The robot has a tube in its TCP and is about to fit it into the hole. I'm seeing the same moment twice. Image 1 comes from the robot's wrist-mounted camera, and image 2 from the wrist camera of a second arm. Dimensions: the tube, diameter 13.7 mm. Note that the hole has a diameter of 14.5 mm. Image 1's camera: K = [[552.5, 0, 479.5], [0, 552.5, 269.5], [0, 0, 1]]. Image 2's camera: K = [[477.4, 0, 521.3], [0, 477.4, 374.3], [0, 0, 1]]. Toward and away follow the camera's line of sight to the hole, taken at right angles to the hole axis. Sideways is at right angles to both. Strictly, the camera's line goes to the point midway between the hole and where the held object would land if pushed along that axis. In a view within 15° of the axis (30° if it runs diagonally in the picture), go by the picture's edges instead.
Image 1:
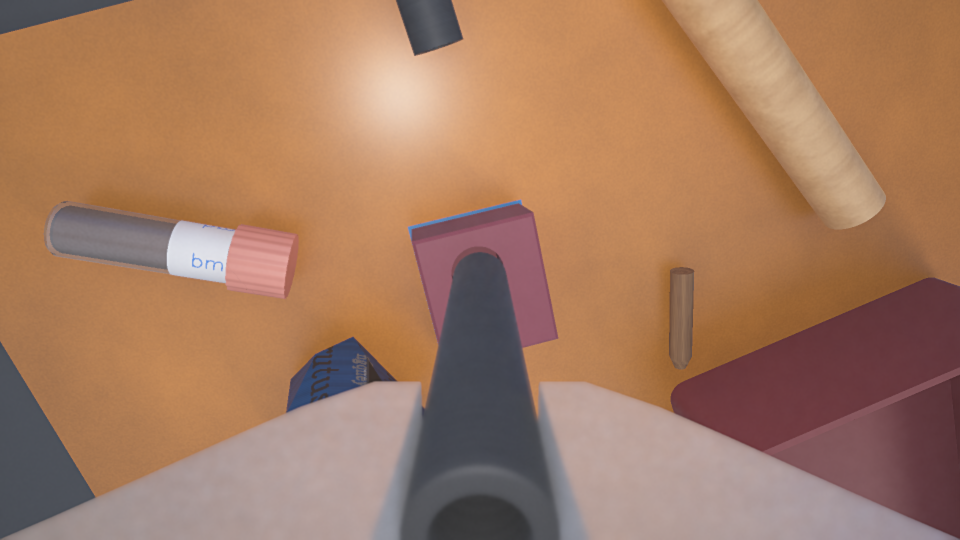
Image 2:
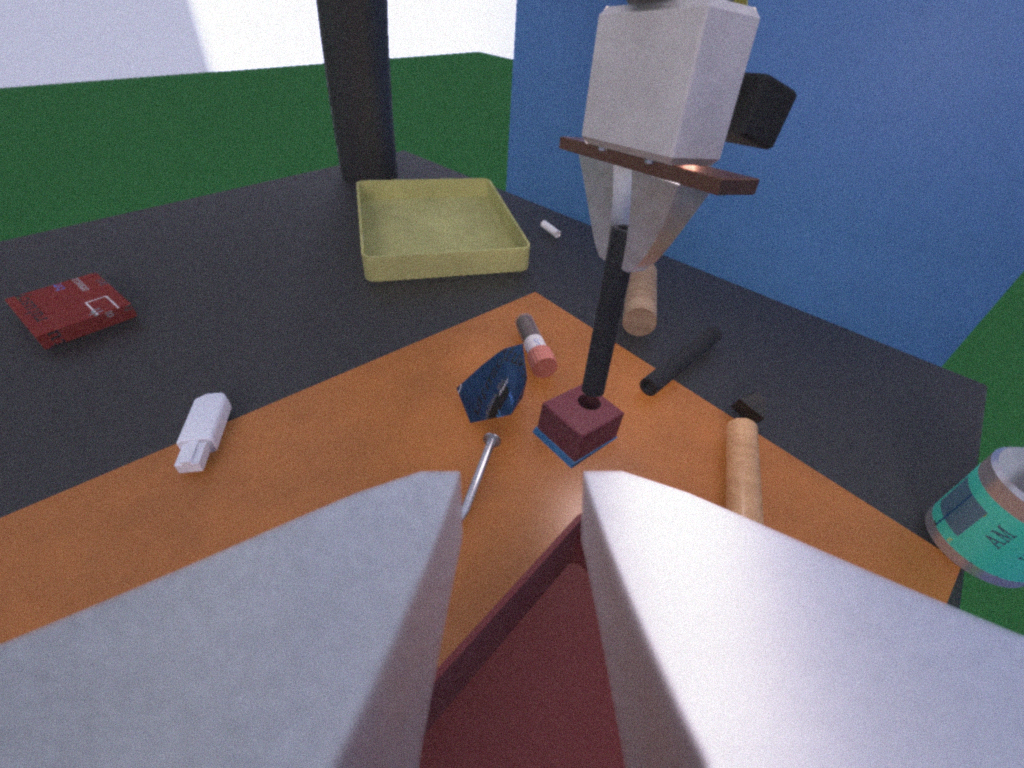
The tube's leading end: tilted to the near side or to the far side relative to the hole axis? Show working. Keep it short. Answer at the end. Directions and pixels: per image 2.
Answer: Leading end at [592, 390]
50 mm back along its center line: [608, 314]
If it were straight, that would be at [613, 320]
The difference has a component of 4.7 px to the far side
At about 0.92 px/mm, that's 4.7 / 0.92 = 5.1 mm
Its back end leans asin(5.1 / 50) = 6° that way, so its leading end points to the near side
So: Near side

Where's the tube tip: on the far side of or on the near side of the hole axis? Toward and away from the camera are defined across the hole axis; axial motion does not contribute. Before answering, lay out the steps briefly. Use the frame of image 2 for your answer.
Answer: Image 2: leading end at [592, 390], hole at [589, 402]
Image 1: leading end at [479, 278], hole at [478, 272]
Let g be the gap along the axis, d the offset away from image 2's camera, and s the offset to the right in image 2
s ≈ 0.0 mm
In image 2 it looks 7.1 mm out along the axis: 0.77 g + 0.64 d = 7.1
In image 1 it looks 1.6 mm out along the axis: 0.27 g - 0.91 d - 0.33 s = 1.6
Solving: g = 8.6 mm, d = 0.8 mm
So: Far side

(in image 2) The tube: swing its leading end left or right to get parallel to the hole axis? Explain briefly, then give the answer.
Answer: Leading end at [592, 390]
50 mm back along its center line: [608, 314]
If it were straight, that would be at [613, 320]
The difference has a component of 6.6 px left
At about 1.87 px/mm, that's 6.6 / 1.87 = 3.5 mm
Its back end leans asin(3.5 / 50) = 4° that way, so its leading end points right
So: Left
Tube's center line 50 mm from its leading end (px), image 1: [479, 346]
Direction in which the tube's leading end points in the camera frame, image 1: [0.00, -0.21, 0.98]
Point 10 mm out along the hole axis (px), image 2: [593, 389]
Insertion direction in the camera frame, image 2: [-0.13, 0.78, 0.62]
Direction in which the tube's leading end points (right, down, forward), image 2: [-0.09, 0.85, 0.52]
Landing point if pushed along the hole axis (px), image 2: [589, 401]
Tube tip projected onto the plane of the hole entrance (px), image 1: [476, 270]
